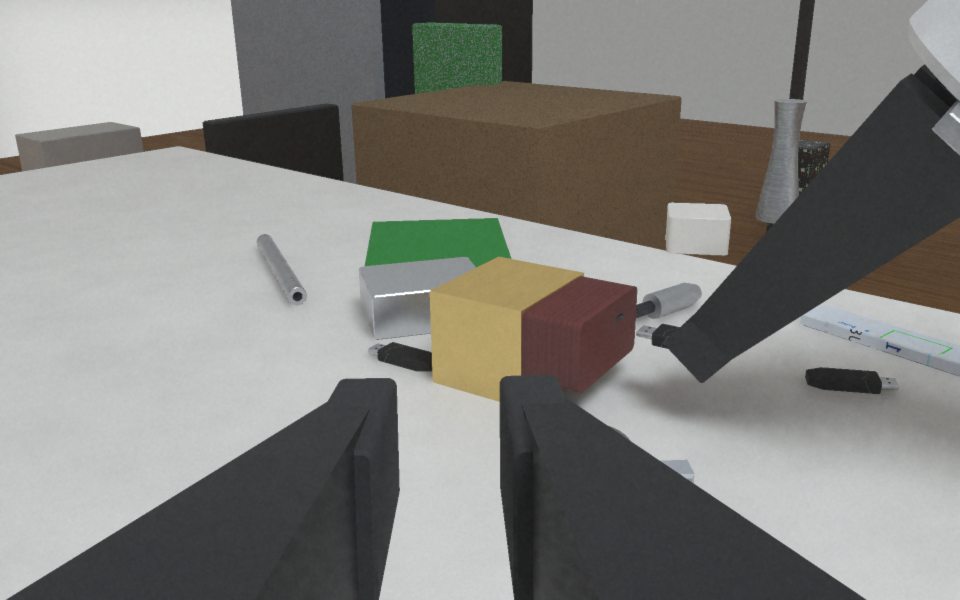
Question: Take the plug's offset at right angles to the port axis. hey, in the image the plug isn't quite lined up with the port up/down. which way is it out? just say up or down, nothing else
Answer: down

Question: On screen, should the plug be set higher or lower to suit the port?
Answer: higher
